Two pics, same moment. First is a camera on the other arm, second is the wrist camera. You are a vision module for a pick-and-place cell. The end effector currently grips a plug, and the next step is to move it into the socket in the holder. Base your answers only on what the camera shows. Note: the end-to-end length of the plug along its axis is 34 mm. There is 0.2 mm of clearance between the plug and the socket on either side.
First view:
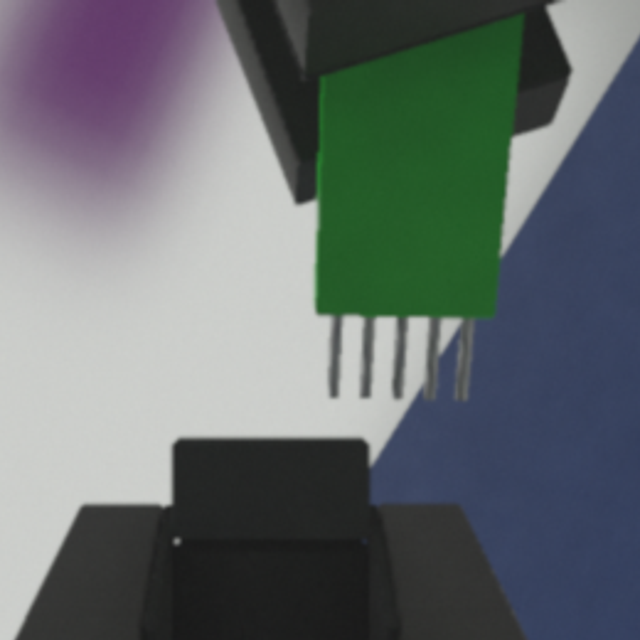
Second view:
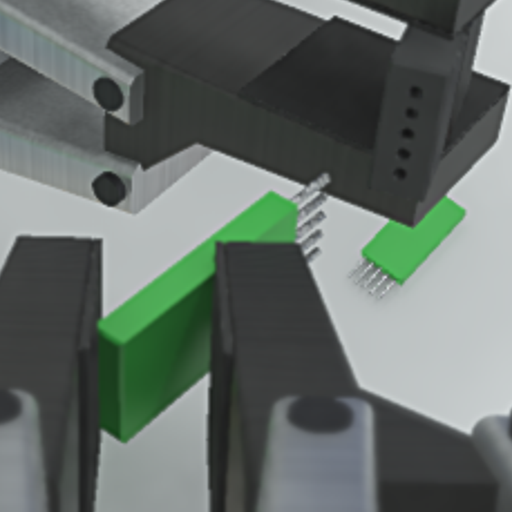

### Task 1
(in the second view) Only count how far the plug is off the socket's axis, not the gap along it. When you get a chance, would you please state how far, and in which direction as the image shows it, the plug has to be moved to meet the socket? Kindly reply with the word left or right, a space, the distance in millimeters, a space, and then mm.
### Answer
right 4.6 mm

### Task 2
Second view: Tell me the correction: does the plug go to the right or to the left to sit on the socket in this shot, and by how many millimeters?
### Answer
To the right, 4.6 millimeters

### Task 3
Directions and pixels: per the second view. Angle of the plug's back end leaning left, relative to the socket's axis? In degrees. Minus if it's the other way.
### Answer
+19.3

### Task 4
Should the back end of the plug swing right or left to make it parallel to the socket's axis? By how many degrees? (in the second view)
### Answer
right, 19.3°

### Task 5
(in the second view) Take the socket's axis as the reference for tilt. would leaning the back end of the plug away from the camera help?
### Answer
no

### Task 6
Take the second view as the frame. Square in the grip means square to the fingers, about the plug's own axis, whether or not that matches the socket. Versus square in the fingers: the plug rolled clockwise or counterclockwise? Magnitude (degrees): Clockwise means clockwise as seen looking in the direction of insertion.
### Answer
counterclockwise, 0.7°

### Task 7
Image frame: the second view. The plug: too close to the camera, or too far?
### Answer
Too far
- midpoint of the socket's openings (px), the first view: [270, 438]
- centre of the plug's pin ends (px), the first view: [397, 397]
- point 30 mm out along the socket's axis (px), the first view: [270, 67]
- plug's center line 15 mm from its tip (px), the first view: [409, 208]
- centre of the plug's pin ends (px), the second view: [322, 214]
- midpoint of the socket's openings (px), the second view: [406, 134]
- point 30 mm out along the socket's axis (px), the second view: [327, 321]
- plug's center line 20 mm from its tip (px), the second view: [202, 311]
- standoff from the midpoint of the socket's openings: 3.6 mm
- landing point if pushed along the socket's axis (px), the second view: [331, 195]
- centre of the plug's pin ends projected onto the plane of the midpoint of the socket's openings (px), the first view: [396, 443]
